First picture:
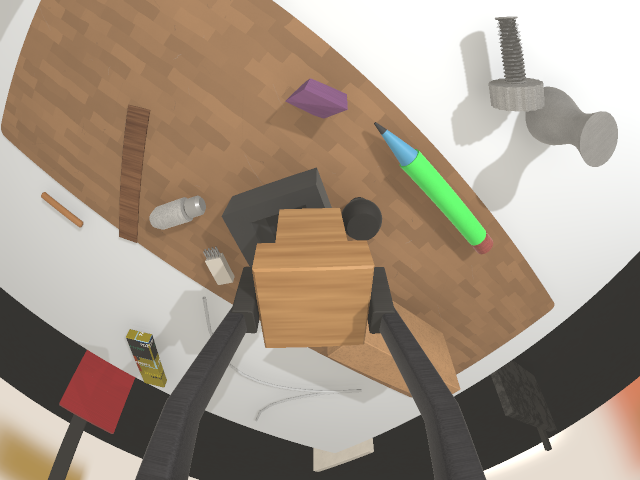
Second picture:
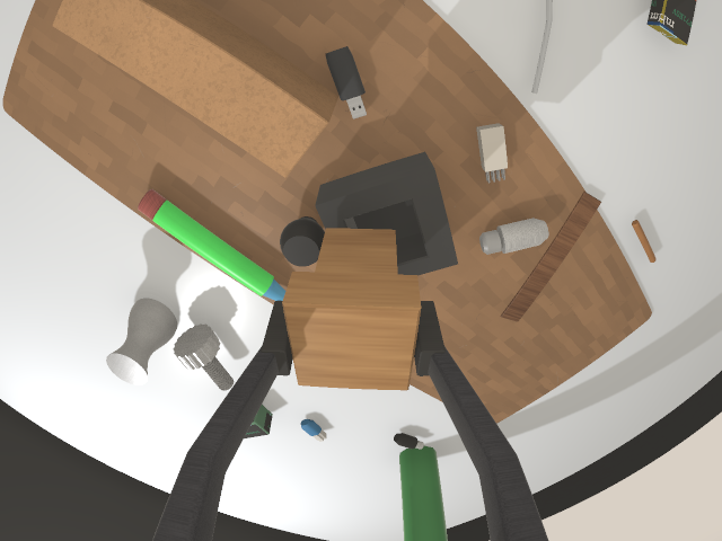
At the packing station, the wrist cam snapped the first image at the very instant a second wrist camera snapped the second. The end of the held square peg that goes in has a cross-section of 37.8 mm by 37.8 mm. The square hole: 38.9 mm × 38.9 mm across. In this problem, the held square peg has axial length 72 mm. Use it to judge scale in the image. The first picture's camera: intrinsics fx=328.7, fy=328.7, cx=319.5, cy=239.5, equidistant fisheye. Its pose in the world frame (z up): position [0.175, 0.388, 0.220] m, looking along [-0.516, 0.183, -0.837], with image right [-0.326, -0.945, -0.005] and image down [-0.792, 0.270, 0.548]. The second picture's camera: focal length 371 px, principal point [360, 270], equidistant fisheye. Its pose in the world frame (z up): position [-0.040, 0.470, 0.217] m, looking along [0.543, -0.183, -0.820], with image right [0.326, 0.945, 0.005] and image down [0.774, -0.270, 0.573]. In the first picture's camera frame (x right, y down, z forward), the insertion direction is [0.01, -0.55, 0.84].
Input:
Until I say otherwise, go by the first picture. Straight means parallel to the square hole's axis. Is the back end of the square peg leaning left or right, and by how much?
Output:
Right, 3°
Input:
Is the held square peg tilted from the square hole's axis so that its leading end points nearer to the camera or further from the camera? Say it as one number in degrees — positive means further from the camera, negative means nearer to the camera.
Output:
2
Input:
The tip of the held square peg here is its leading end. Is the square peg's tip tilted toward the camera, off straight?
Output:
No.
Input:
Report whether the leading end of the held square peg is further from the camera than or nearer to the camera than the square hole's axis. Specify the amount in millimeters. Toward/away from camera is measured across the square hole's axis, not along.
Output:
nearer, 9.8 mm
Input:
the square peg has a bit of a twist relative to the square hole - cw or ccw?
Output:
cw
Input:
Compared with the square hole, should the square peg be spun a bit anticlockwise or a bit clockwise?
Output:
anticlockwise
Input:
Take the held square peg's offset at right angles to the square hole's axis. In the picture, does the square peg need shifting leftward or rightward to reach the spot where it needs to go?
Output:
It needs shifting leftward.
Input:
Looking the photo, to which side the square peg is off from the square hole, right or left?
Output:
Right
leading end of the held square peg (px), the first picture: [310, 234]
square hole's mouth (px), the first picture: [288, 238]
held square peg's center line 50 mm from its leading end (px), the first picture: [312, 283]
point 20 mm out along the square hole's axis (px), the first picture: [285, 255]
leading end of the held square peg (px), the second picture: [360, 257]
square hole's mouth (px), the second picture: [387, 238]
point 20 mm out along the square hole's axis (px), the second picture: [390, 257]
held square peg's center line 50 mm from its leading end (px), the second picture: [355, 317]
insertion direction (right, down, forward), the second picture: [-0.01, -0.57, 0.82]
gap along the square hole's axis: 7.5 mm
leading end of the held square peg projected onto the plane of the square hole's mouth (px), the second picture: [360, 250]
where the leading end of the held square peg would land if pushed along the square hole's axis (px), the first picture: [310, 228]
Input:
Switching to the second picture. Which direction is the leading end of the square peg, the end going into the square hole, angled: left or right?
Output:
right
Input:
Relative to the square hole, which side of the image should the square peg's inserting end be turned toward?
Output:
Left
